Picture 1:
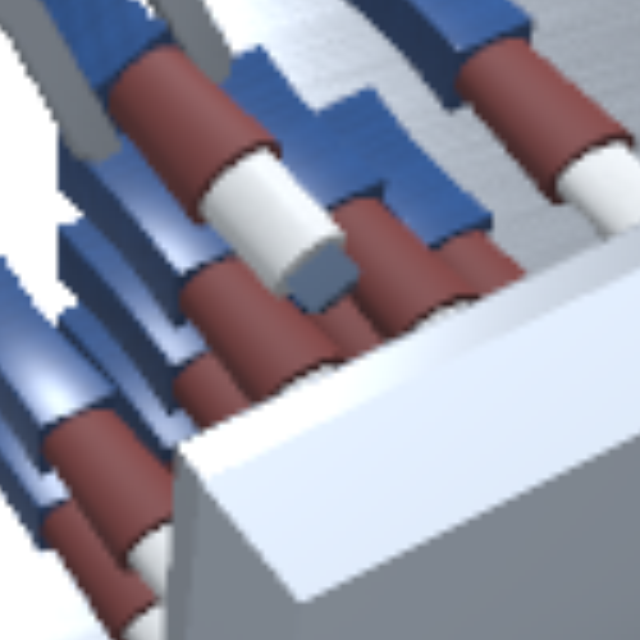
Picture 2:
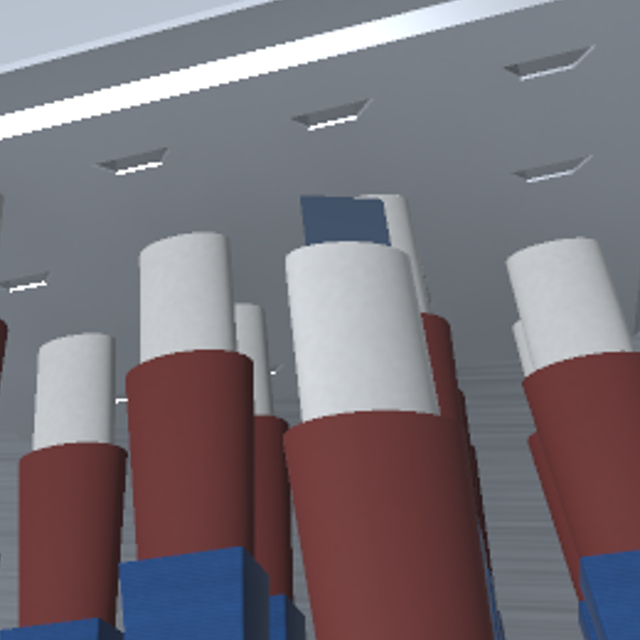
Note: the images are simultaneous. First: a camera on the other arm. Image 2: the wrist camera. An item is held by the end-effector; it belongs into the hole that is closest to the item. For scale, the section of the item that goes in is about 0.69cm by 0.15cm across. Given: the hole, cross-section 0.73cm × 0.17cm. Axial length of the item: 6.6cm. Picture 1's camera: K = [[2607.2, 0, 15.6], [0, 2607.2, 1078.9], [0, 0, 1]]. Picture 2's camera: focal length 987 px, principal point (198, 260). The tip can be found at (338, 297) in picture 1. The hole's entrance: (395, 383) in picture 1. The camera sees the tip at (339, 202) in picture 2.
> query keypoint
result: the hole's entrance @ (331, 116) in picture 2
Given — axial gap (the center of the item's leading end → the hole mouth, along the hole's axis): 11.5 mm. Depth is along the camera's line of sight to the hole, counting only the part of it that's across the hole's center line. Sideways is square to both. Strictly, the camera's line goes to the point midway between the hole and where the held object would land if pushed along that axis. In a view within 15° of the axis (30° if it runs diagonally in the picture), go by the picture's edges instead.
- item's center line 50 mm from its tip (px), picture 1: (95, 28)
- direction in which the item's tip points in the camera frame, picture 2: [-0.04, -0.83, 0.56]
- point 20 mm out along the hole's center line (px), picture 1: (292, 266)
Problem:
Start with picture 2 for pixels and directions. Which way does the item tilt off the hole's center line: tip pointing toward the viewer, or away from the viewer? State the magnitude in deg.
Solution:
toward, 1 deg
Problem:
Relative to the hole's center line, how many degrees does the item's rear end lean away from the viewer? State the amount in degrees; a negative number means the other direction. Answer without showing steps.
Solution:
+1
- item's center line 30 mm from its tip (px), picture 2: (395, 576)
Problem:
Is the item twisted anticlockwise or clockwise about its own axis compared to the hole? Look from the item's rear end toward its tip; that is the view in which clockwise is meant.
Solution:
clockwise
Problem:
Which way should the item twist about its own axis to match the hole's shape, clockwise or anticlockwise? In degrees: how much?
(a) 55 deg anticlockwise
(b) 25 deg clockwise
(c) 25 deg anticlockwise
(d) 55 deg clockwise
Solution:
c
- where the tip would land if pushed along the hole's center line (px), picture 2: (323, 98)
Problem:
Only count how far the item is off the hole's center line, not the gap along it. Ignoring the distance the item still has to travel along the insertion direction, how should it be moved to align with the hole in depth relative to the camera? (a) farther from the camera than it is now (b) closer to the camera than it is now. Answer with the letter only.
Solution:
a
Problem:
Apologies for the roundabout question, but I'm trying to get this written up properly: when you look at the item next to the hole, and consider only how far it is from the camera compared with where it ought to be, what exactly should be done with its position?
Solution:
Move it farther from the camera
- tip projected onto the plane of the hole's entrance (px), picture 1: (399, 365)
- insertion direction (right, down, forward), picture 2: [-0.04, -0.82, 0.57]
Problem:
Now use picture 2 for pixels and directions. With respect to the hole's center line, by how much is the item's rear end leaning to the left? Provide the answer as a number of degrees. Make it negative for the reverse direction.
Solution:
0
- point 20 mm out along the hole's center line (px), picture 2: (360, 306)
